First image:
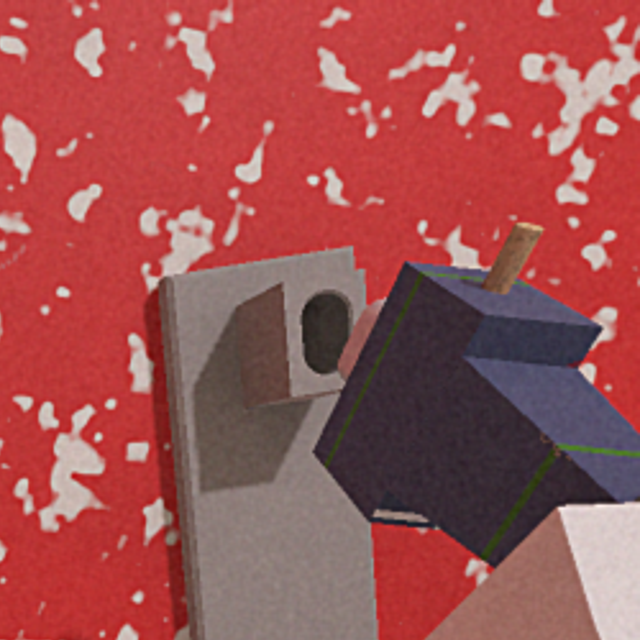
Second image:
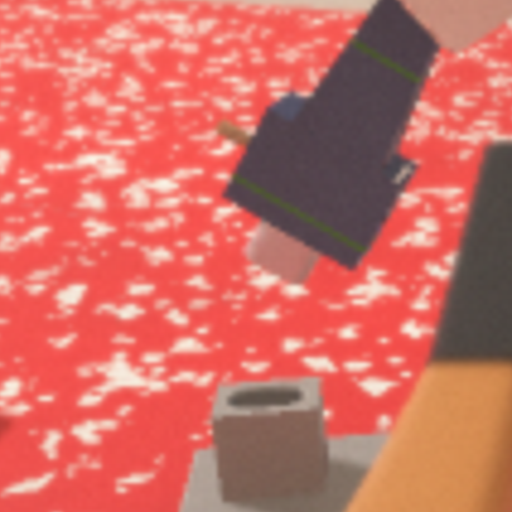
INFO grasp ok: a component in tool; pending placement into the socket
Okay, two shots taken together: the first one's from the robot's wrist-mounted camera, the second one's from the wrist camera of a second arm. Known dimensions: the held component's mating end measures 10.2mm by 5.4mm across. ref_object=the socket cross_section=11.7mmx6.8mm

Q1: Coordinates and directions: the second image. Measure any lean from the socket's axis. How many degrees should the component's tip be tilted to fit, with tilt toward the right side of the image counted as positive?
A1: 29°
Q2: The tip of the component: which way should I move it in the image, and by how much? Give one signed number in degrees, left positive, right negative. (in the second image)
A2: -29°
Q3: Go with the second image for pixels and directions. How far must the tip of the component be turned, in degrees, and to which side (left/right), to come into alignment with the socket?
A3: 29 degrees, right
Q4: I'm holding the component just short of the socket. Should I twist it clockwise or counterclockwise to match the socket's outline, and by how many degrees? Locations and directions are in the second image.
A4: Counterclockwise, 15 degrees.
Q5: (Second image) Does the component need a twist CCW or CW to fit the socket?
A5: It needs a 15° twist CCW.
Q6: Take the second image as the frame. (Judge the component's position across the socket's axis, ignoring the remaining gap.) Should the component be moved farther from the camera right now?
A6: Yes
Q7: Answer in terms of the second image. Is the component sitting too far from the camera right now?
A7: No
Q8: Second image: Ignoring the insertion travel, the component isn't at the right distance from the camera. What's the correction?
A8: Move it farther from the camera.
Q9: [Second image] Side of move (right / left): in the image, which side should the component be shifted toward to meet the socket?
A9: Left
